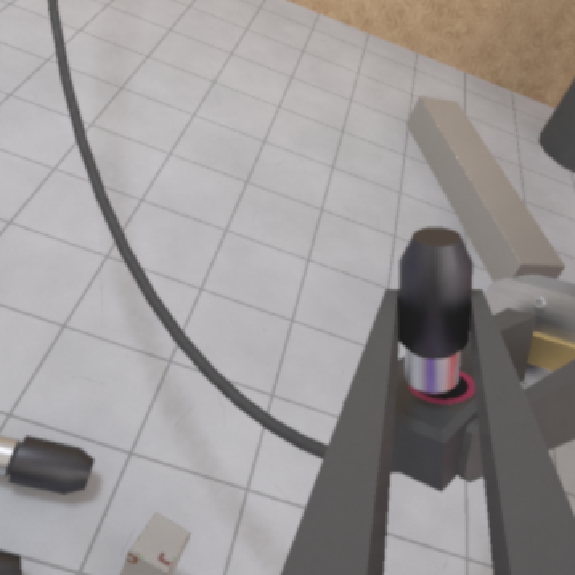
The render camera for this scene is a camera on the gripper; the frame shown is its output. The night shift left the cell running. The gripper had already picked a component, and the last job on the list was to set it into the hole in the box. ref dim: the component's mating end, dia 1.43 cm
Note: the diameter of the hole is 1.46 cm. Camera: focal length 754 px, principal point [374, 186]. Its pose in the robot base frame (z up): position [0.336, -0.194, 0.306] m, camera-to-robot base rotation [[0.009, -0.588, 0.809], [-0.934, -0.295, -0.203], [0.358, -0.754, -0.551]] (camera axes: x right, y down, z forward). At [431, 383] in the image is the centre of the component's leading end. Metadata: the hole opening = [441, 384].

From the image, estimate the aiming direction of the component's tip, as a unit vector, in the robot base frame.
[-0.28, -0.34, -0.90]

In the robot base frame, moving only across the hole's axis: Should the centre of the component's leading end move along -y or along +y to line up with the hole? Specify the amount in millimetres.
-y, 3.8 mm

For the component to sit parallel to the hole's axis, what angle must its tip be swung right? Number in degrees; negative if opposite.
0

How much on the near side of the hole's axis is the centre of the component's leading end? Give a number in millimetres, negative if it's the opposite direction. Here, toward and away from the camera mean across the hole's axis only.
5.9

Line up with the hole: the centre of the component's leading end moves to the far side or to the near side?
far side

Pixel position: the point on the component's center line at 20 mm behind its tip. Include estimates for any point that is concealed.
[434, 316]

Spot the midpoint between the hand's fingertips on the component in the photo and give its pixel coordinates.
[434, 312]

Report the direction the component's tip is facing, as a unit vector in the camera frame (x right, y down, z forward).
[-0.01, 0.94, 0.34]

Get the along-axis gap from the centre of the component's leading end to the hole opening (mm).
3.9 mm

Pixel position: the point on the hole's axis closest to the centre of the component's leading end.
[442, 372]

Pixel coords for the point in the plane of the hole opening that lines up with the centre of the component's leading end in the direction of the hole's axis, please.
[431, 396]
